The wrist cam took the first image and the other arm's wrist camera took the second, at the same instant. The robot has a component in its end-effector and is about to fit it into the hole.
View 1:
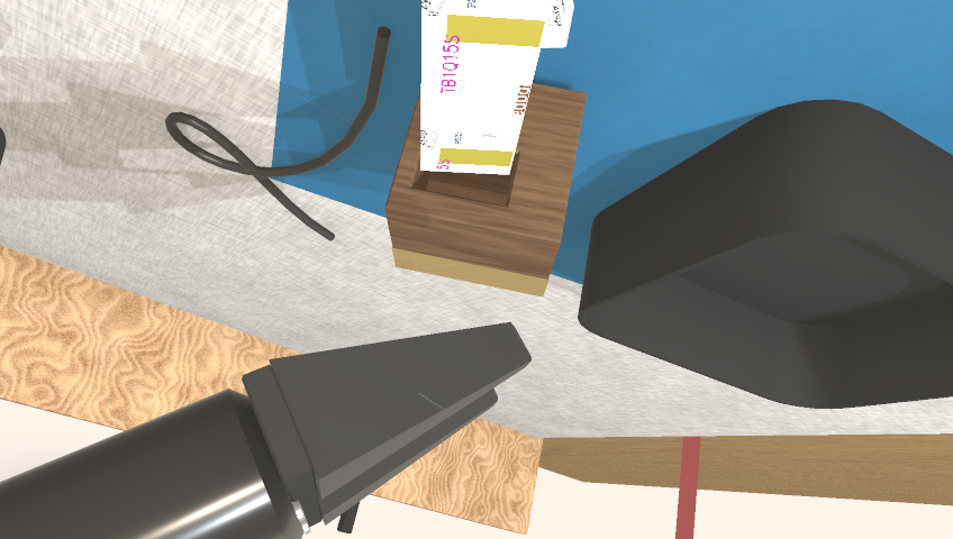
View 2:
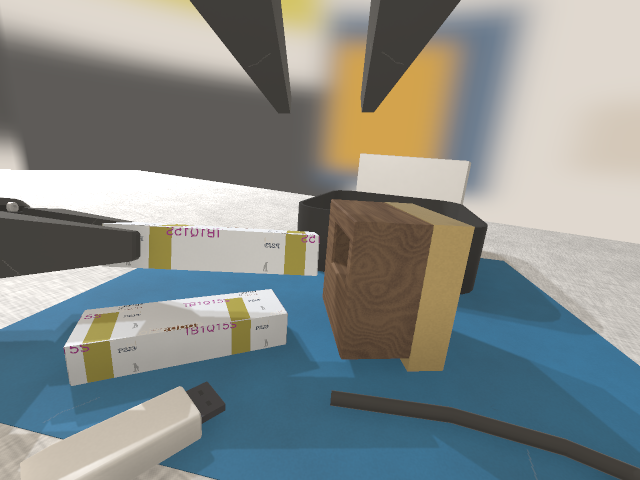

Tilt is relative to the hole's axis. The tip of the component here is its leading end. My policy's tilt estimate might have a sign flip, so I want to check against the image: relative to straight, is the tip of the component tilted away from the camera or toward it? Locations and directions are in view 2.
The tip is tilted toward the camera.

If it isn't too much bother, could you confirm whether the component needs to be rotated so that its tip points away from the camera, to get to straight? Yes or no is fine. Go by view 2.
Yes
